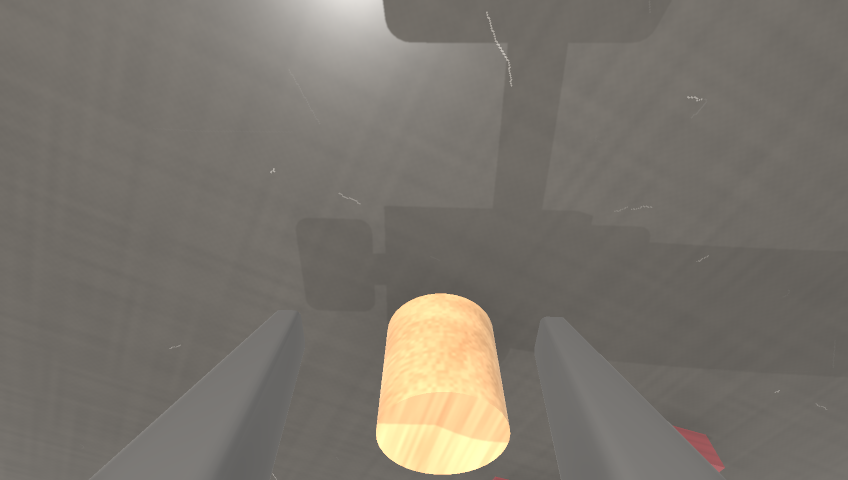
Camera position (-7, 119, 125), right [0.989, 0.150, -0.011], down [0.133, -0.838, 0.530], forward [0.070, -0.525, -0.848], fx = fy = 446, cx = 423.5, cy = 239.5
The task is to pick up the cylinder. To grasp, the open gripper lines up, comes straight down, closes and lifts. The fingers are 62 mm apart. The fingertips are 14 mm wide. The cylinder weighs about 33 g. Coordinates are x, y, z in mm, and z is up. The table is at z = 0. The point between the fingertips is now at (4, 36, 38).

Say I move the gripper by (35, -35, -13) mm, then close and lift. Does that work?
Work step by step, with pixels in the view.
Open fingertips: (415, 390) and (599, 394)
Their height above the table: 25 mm
Way in: a finger hits the cylinder at (399, 448).
Answer: No.

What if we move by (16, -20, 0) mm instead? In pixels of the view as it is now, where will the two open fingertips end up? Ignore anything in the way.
(357, 385) and (570, 390)

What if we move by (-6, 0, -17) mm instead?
(295, 285) and (504, 290)

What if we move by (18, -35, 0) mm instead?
(361, 419) and (562, 424)
